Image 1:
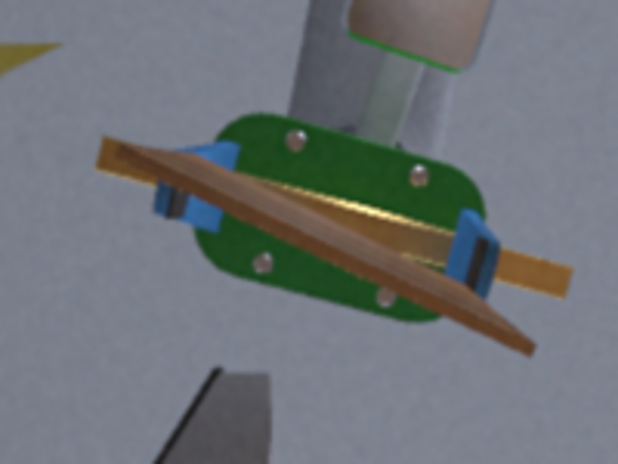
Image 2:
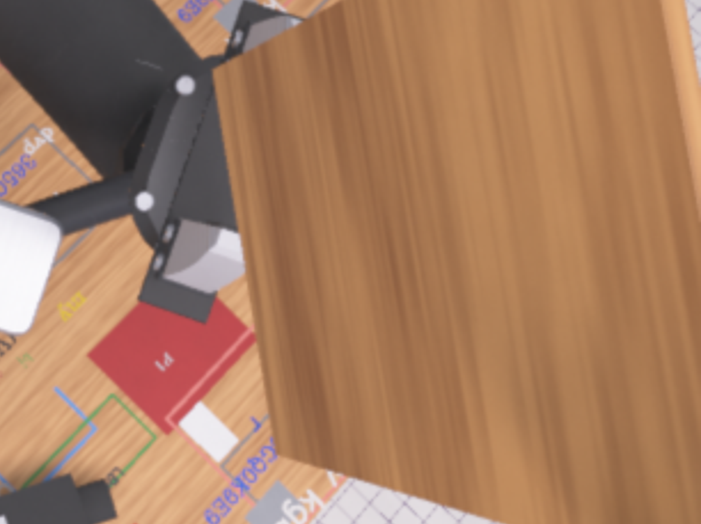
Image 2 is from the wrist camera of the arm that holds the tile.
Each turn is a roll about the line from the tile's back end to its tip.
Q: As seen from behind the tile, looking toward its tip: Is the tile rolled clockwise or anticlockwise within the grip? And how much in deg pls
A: 11° anticlockwise

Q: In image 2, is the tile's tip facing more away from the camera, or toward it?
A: Away

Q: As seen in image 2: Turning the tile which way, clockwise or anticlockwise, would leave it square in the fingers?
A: Clockwise

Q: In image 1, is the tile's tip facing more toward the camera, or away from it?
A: Toward
